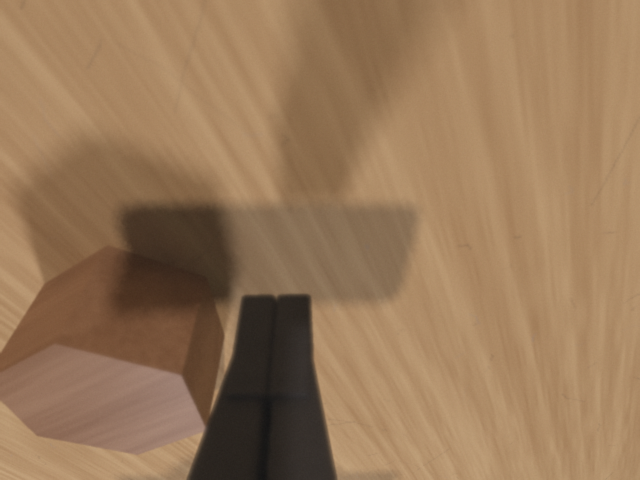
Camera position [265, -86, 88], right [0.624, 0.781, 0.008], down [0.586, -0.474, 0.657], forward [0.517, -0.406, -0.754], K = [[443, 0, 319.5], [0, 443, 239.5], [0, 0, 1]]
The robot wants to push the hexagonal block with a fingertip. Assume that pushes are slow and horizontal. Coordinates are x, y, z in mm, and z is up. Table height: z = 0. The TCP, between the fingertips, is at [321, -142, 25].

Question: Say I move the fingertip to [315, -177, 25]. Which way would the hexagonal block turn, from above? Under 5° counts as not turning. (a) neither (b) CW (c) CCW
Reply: a
